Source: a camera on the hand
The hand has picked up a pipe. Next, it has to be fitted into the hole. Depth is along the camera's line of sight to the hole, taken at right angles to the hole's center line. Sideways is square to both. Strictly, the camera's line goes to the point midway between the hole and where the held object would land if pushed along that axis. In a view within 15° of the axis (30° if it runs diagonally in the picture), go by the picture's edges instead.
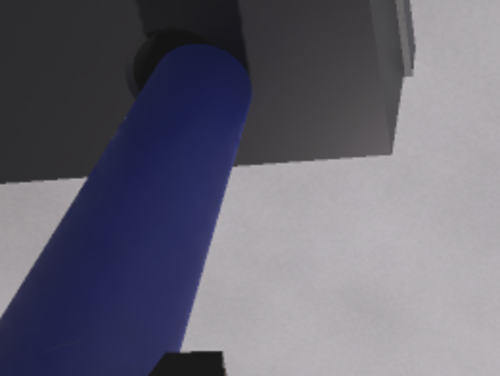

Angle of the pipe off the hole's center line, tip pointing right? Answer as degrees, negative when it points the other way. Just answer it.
-5

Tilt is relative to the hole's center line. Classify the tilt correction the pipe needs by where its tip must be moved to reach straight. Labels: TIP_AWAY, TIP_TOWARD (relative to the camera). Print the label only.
TIP_TOWARD

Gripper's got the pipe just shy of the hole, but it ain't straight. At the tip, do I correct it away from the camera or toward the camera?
Toward

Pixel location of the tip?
[203, 89]

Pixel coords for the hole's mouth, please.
[180, 80]

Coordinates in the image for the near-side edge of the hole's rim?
[206, 45]

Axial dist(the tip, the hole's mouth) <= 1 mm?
Yes

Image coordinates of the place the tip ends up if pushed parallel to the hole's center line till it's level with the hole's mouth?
[205, 86]

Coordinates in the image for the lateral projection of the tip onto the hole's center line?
[178, 83]

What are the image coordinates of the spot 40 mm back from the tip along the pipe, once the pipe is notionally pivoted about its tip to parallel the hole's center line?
[40, 311]
